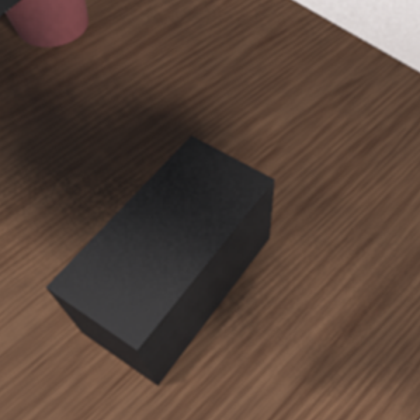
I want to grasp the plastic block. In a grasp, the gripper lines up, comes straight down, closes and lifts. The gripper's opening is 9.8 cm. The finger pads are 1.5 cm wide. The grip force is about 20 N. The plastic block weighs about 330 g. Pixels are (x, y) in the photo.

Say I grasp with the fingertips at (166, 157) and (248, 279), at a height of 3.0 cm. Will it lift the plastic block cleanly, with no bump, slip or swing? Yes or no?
No
